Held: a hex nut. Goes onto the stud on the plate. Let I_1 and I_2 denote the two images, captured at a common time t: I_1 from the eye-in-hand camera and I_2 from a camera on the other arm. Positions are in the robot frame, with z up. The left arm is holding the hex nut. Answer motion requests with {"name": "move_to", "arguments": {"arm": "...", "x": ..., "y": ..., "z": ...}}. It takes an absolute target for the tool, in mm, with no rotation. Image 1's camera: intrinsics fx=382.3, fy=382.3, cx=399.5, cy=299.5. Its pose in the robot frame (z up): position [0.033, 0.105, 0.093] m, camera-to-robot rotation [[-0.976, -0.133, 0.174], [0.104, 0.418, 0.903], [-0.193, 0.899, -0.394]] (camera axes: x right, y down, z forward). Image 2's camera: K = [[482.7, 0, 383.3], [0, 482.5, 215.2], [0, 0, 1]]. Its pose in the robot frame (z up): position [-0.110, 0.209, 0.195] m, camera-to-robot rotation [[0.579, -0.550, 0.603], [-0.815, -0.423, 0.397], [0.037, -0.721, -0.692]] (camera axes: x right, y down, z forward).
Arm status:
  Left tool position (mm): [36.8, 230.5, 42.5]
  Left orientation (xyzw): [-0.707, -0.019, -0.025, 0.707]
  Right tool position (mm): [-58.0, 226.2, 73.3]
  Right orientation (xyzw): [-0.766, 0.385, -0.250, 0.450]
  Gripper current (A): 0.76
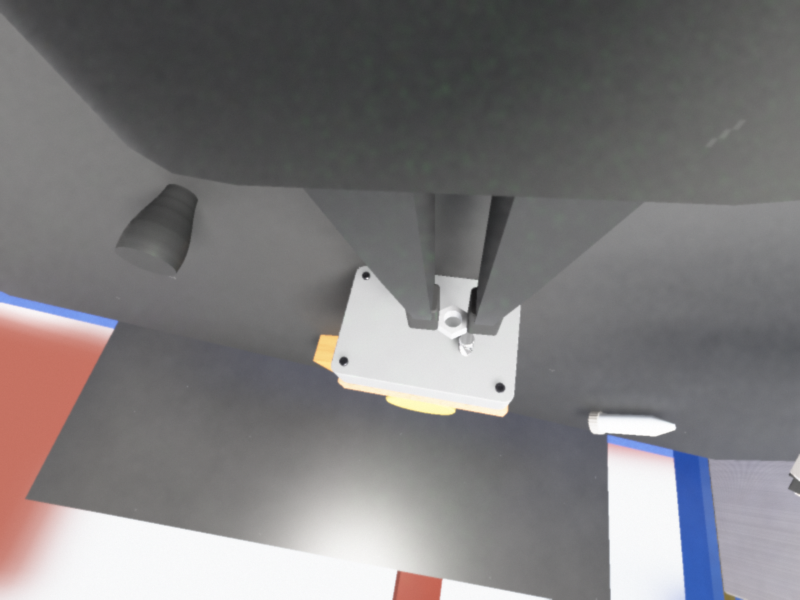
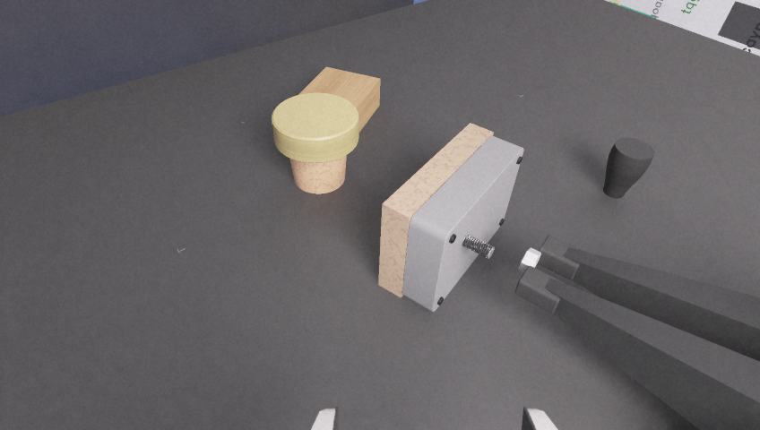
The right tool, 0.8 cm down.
{"name": "move_to", "arguments": {"arm": "right", "x": -58.0, "y": 226.2, "z": 65.3}}
